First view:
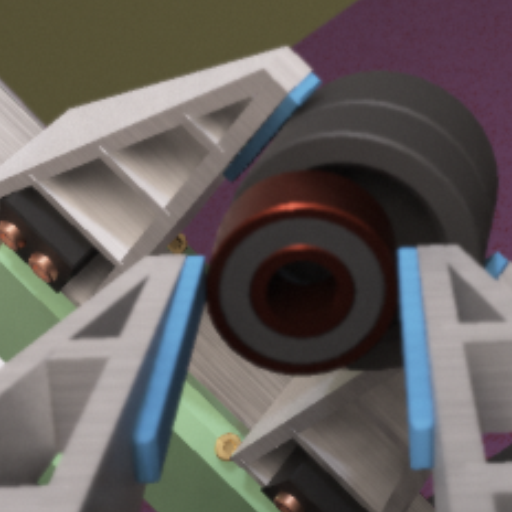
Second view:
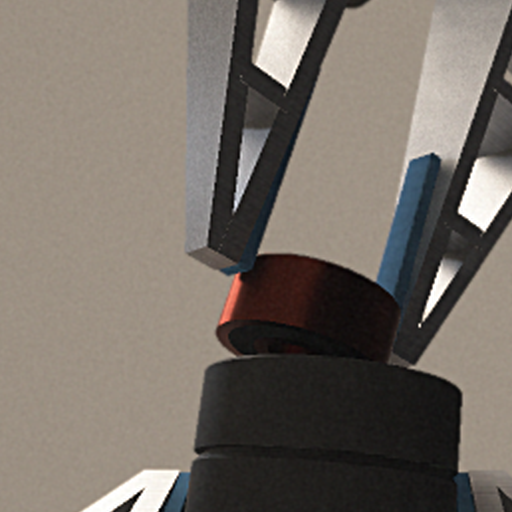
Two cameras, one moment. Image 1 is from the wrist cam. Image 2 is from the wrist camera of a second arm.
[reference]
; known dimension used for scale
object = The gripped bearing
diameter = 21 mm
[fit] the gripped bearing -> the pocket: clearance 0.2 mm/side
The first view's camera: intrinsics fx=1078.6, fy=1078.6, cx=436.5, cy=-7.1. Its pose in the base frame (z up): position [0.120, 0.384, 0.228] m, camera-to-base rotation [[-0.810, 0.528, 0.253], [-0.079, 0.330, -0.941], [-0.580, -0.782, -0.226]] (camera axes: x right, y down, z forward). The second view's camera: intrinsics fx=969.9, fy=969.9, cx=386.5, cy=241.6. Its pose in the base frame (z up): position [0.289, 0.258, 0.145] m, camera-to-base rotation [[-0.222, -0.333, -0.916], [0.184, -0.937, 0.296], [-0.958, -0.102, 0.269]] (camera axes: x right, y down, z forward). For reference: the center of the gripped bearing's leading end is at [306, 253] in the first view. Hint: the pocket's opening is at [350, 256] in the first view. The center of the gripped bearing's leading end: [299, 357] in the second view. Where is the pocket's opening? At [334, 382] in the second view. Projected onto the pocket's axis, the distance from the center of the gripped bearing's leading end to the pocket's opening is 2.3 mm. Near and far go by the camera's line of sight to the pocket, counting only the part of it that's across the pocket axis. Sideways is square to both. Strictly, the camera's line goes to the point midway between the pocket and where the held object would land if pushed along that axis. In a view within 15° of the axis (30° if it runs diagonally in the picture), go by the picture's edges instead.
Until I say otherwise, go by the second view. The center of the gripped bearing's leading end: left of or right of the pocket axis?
Left
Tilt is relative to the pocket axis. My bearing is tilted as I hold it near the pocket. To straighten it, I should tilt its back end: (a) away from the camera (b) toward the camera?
b
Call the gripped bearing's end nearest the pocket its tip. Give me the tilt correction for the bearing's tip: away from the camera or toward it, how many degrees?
Away from the camera, 6.4°
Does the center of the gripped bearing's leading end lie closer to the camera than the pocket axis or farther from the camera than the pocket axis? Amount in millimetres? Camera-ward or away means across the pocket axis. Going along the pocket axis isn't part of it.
Closer, 1.8 mm
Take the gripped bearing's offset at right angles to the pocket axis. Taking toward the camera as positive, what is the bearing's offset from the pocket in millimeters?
1.8 mm
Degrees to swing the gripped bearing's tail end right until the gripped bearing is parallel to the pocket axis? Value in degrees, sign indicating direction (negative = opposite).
-10.2
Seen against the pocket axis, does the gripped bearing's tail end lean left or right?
Right
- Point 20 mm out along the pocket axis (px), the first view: [306, 352]
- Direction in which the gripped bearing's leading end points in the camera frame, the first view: [-0.07, -0.26, 0.96]
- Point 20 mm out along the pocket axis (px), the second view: [349, 227]
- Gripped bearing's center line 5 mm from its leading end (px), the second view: [311, 319]
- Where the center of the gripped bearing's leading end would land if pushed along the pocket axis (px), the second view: [297, 376]
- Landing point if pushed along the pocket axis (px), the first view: [311, 244]
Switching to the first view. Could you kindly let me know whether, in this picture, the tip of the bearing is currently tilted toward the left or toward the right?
The tip is tilted toward the left.
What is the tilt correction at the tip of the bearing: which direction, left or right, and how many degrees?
Right, 11.3°
